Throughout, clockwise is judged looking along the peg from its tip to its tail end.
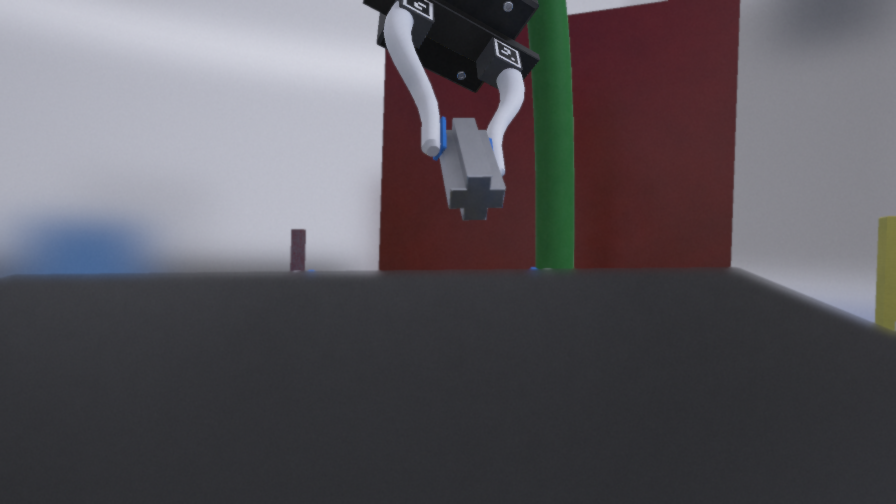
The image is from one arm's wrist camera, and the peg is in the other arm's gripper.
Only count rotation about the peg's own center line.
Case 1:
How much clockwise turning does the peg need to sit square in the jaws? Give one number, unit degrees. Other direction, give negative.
25.8
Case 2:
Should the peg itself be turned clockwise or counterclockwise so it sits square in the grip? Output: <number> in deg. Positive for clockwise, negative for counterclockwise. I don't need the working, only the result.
25.8
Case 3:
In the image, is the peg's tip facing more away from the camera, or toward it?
toward
